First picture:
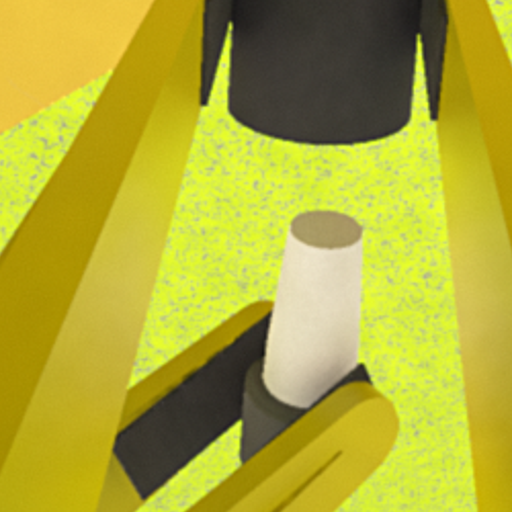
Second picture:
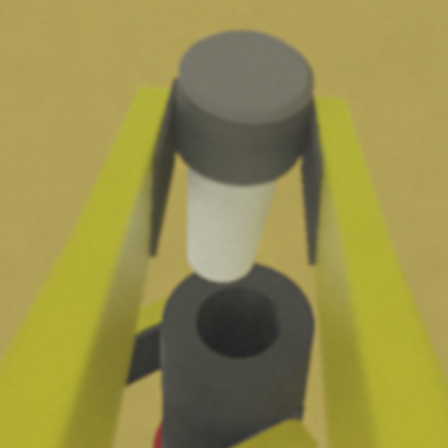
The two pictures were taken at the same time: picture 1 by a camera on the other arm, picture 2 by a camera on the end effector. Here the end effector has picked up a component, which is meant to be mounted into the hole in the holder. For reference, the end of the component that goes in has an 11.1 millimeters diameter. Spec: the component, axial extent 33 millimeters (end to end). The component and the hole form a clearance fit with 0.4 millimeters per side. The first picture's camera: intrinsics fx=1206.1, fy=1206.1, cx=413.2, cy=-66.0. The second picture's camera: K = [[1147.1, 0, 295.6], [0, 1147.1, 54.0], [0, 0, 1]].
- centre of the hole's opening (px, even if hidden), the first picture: (319, 107)
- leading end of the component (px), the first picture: (326, 228)
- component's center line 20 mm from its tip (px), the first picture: (310, 372)
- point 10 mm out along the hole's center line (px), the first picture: (314, 185)
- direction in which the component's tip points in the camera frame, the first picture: [0.12, -0.95, -0.29]
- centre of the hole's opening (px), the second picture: (238, 321)
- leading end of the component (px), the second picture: (220, 254)
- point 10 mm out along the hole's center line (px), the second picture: (241, 277)
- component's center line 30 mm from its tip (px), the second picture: (245, 87)
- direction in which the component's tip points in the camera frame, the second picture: [-0.14, 0.75, 0.65]
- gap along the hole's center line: 14 mm
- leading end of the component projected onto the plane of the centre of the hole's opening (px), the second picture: (217, 320)
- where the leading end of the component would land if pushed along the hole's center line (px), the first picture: (334, 115)
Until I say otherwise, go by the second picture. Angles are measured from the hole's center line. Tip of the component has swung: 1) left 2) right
1
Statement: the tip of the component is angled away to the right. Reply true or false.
false
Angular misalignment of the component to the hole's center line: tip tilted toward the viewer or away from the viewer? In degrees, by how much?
toward, 0.5°
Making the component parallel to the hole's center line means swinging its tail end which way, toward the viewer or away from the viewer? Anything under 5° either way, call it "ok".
ok
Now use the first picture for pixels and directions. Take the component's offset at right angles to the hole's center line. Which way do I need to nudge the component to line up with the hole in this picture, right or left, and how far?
Left, 2 mm
